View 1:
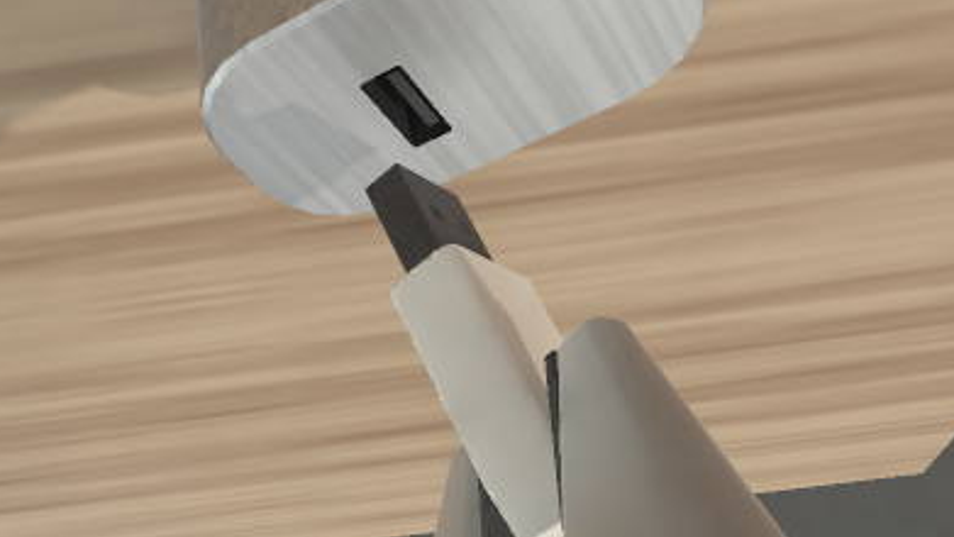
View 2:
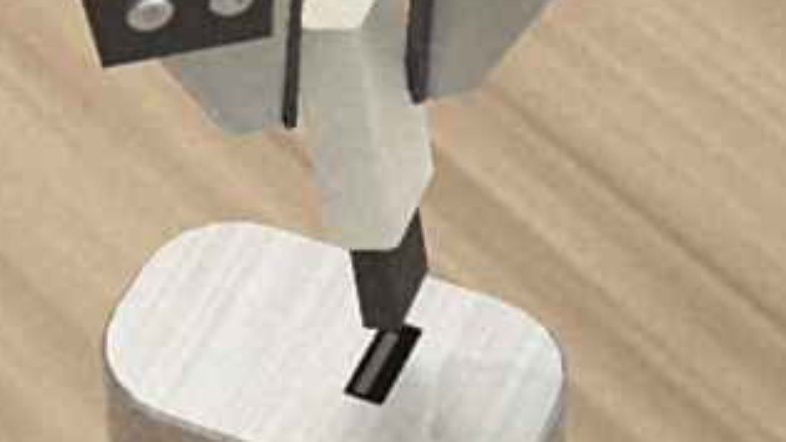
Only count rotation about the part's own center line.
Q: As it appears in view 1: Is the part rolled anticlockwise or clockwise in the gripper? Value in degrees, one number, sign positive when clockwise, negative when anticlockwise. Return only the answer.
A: 32
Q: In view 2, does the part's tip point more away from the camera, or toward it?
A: away
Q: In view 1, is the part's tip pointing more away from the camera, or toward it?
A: away
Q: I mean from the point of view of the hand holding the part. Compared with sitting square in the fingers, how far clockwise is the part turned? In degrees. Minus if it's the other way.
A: 32
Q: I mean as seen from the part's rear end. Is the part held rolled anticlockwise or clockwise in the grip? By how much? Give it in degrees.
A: 32° clockwise
